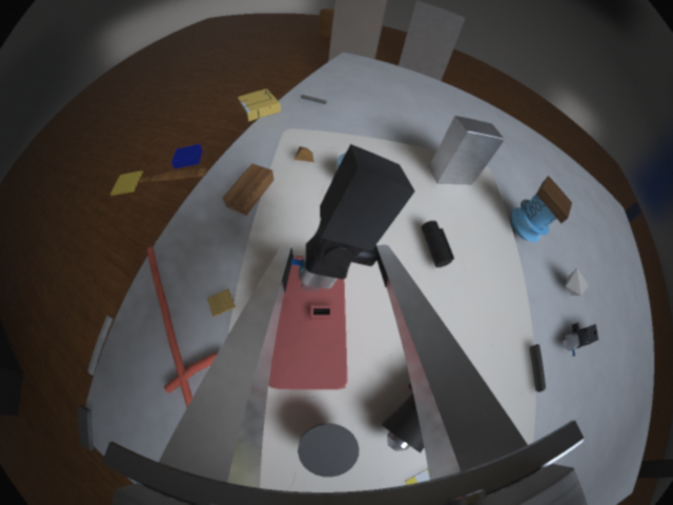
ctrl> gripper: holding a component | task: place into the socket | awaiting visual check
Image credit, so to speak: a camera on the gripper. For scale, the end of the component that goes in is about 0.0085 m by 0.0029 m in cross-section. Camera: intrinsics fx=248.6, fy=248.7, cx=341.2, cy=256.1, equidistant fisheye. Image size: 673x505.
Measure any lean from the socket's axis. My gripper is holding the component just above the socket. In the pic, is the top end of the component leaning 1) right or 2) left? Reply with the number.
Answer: 1

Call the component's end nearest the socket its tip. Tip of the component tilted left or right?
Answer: Left

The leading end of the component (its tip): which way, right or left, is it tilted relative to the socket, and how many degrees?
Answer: Left, 18°

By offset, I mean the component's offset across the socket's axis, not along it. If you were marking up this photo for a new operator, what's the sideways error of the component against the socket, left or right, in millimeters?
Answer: Left, 7.5 mm

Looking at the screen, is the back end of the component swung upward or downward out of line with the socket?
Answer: upward

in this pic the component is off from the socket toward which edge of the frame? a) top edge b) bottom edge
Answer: a

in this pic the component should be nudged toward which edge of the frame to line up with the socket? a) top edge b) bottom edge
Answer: b

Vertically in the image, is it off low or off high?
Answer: High
